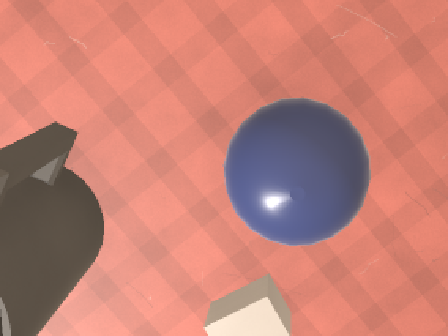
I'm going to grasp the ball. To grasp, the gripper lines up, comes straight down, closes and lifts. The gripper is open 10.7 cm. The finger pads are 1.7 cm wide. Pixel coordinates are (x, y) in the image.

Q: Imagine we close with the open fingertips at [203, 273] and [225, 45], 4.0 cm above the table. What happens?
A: A finger catches its edge, and pushes it aside.
